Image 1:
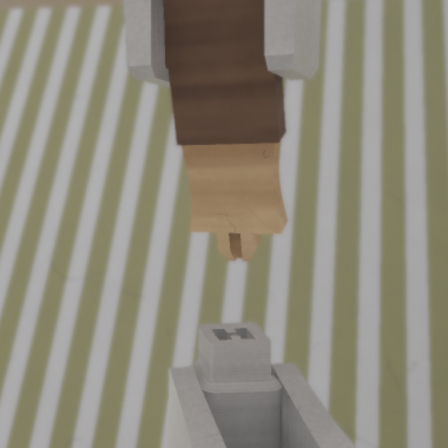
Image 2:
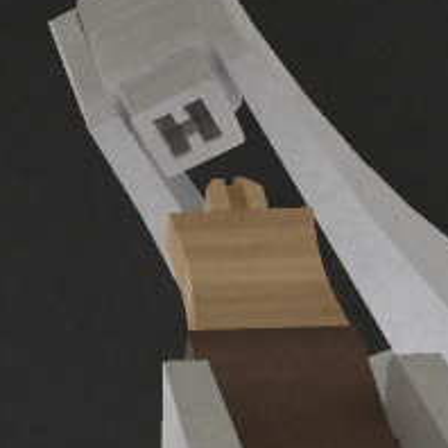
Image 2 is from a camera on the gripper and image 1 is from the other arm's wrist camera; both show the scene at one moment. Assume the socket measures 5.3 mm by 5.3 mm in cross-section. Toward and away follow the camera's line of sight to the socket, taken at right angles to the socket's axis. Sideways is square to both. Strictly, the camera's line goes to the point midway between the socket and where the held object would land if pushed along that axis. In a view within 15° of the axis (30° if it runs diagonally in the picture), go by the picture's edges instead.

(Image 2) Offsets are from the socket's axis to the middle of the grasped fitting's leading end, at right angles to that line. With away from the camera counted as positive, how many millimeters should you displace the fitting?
1 mm
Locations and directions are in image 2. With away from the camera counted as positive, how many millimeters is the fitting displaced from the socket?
-1 mm
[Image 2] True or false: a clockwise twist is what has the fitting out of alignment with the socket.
True
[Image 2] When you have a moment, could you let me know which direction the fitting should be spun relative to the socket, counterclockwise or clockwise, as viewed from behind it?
Counterclockwise
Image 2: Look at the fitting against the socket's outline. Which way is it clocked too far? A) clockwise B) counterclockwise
A
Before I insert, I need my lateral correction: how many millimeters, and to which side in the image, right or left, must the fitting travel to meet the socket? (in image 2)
1 mm, left
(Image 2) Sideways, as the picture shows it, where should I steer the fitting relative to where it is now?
Further left
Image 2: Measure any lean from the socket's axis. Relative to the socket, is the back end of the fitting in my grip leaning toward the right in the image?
No
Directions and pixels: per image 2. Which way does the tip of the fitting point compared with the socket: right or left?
Right
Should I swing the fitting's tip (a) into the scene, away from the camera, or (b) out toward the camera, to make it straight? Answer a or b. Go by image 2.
a
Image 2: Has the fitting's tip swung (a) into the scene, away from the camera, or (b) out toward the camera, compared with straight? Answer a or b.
b
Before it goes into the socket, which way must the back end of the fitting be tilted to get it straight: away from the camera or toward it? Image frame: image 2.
The back end must be tilted 8° toward the camera.
